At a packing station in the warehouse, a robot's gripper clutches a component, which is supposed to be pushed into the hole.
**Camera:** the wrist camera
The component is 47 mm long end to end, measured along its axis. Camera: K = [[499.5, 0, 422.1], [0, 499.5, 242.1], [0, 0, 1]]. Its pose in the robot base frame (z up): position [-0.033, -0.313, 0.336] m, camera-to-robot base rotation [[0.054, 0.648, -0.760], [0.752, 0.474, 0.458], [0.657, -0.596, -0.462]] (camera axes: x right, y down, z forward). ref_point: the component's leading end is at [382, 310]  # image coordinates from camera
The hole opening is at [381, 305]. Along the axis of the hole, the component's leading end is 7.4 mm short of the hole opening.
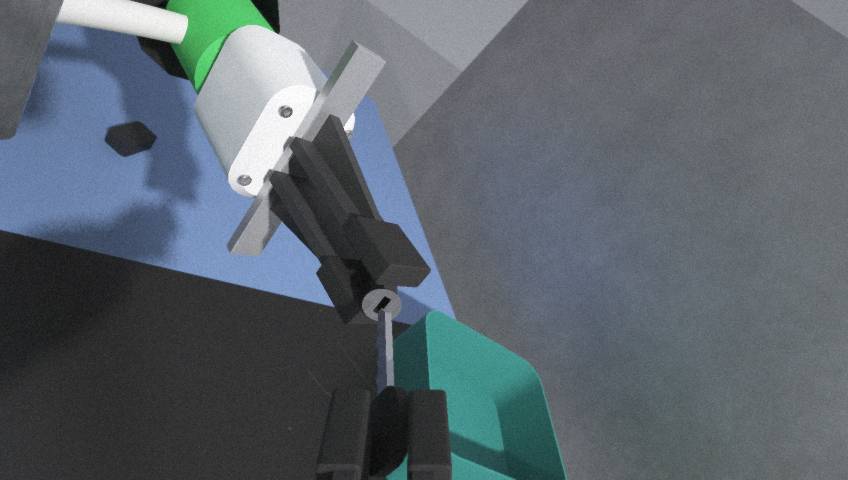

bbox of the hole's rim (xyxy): [372, 295, 391, 314]
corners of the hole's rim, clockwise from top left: [384, 295], [391, 299], [379, 314], [372, 310]
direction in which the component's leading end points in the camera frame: [-0.08, -0.71, 0.70]
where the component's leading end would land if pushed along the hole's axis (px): [383, 297]
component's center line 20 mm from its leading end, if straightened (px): [379, 354]
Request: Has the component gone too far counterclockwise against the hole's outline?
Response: Yes
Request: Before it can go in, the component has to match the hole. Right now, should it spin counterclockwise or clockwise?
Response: clockwise
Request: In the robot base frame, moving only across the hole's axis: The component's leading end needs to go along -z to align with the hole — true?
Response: yes
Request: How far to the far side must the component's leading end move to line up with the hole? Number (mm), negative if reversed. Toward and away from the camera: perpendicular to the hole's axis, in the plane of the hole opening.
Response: 3
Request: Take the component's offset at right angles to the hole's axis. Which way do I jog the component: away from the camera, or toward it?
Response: away
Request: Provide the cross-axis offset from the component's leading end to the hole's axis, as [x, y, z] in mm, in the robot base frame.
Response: [0.7, 1.4, -2.8]
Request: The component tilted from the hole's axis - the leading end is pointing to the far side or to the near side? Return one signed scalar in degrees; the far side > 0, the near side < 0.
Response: -17
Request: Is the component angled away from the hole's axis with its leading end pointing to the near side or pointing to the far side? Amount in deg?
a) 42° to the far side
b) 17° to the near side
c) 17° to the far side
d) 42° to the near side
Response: b
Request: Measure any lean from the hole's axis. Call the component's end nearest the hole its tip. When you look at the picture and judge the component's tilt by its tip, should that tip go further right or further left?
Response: The tip should go further right.
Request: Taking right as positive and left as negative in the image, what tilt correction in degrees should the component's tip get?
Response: 5°
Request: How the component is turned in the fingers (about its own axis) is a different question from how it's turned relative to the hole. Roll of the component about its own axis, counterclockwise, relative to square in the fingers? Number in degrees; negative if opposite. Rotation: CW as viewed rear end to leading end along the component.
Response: -28
